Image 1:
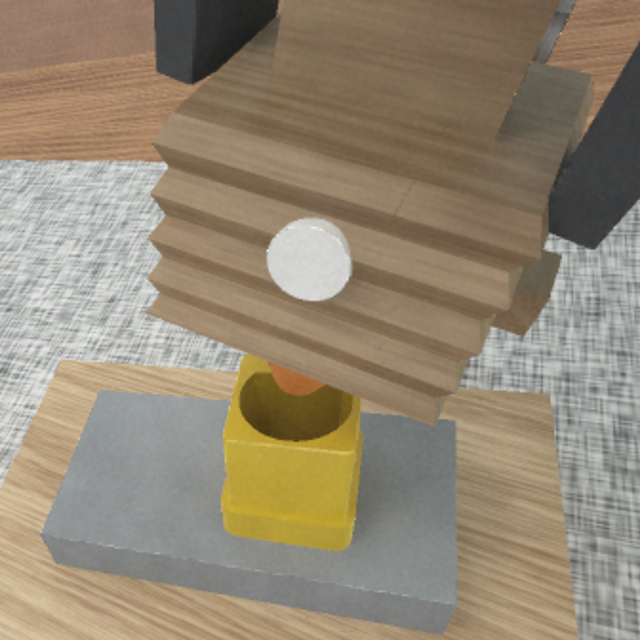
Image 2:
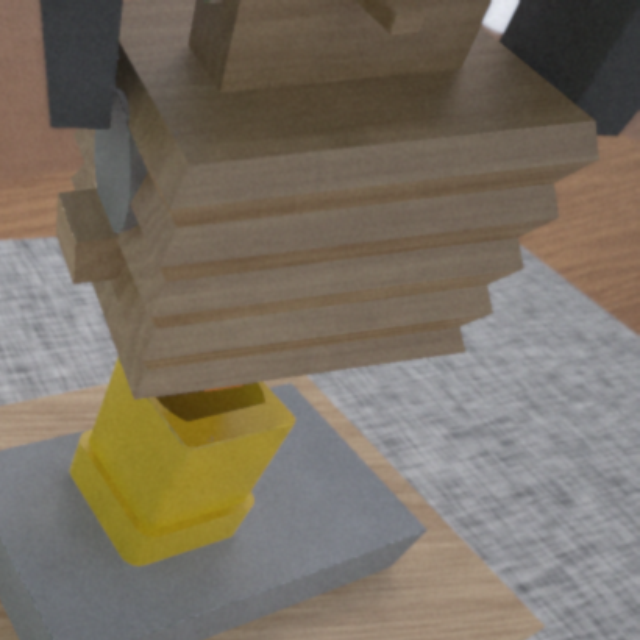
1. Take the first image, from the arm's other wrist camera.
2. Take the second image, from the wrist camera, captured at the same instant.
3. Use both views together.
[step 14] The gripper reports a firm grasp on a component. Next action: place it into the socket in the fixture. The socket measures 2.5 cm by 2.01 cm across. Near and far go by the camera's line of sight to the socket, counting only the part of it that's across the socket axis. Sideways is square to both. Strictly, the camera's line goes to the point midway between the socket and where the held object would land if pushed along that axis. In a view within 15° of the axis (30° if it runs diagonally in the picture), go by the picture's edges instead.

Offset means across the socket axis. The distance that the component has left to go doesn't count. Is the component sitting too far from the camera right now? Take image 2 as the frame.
No
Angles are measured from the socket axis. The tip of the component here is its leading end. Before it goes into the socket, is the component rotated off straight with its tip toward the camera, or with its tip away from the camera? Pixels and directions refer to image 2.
It's rotated with its tip away from the camera.
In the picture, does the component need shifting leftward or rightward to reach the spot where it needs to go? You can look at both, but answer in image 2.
It needs shifting leftward.
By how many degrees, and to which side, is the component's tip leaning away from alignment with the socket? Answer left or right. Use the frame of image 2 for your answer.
6.3 degrees, right
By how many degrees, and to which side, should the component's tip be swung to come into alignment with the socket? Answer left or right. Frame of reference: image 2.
6.3 degrees, left
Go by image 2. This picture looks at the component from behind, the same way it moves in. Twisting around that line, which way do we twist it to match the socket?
Counterclockwise.
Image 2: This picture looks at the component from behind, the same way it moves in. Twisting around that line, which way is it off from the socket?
Clockwise.
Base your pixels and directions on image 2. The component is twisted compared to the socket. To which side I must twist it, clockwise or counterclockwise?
Counterclockwise
